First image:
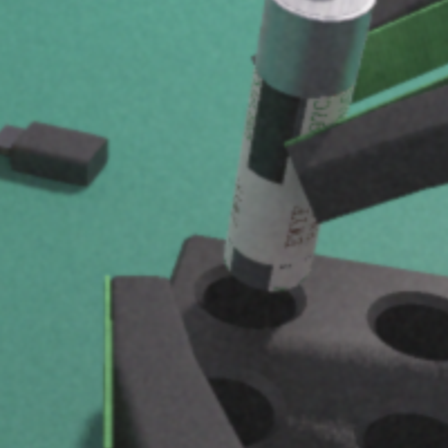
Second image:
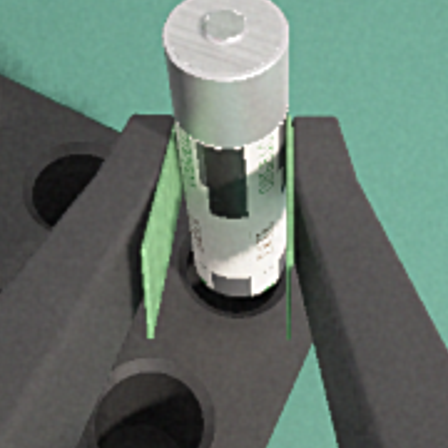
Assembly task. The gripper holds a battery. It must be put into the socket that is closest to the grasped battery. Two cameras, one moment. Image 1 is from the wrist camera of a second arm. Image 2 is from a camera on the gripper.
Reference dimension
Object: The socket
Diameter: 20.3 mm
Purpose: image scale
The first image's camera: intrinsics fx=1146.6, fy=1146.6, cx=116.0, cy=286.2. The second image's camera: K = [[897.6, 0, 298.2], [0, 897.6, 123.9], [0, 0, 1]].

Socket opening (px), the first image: (250, 294)
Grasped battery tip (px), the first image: (267, 260)
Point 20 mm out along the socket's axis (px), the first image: (261, 214)
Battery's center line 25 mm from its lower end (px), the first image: (285, 169)
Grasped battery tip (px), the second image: (240, 256)
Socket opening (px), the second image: (235, 264)
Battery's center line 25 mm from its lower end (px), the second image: (235, 186)
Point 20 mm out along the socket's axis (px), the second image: (251, 217)
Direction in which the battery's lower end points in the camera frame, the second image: [-0.02, 0.61, 0.79]
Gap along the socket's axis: 9 mm
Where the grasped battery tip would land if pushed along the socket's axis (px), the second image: (233, 275)
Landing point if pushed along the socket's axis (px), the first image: (262, 294)

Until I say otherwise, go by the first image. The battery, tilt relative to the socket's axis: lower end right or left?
Left

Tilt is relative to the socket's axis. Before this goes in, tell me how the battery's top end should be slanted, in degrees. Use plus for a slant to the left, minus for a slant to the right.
+2°

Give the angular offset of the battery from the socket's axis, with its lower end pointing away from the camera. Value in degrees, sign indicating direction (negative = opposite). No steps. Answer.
11

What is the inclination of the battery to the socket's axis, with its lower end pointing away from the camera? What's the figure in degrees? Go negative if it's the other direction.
11

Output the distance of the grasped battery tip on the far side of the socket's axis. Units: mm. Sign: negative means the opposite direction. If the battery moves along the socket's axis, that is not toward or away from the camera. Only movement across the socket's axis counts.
1
